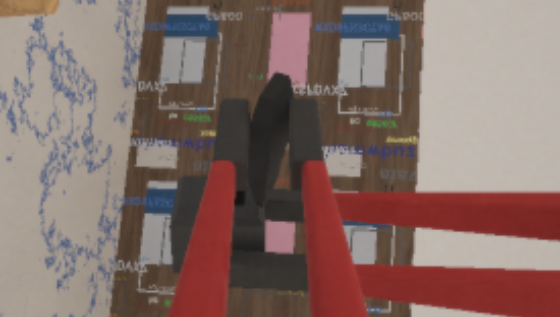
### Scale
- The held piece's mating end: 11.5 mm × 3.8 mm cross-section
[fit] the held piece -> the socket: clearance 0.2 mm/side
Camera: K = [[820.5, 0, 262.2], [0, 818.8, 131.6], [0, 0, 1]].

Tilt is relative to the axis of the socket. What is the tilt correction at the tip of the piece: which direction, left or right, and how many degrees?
Right, 4°
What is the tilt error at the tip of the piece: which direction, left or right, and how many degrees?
Left, 4°
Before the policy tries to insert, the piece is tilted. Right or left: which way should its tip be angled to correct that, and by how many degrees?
Right, 4 degrees
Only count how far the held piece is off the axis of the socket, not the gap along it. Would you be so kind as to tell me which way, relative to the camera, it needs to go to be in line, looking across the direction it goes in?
Away from the camera
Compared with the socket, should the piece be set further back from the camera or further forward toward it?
Further back
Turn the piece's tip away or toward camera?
toward
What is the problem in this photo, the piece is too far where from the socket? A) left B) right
B
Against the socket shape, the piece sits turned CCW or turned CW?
CW
